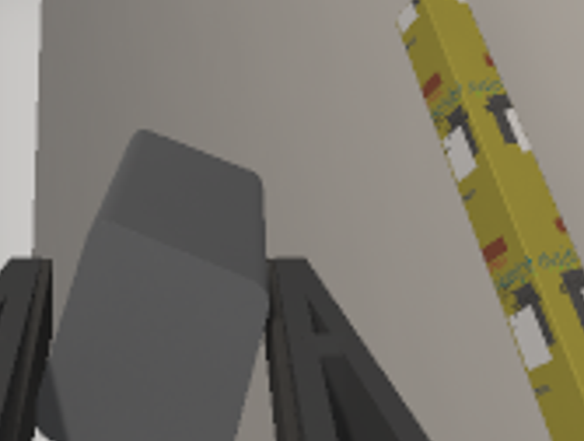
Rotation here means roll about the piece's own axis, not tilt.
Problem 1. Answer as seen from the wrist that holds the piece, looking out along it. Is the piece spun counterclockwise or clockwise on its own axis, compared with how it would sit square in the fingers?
Clockwise
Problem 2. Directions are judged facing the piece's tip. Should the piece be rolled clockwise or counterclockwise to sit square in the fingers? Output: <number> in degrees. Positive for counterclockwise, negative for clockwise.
-18
